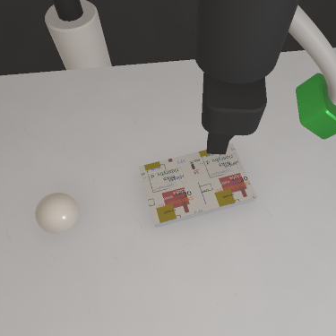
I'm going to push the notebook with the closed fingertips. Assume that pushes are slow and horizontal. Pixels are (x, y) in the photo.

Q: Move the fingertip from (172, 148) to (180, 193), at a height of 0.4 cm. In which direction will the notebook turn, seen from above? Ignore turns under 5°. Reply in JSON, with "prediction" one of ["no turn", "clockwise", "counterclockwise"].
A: {"prediction": "counterclockwise"}
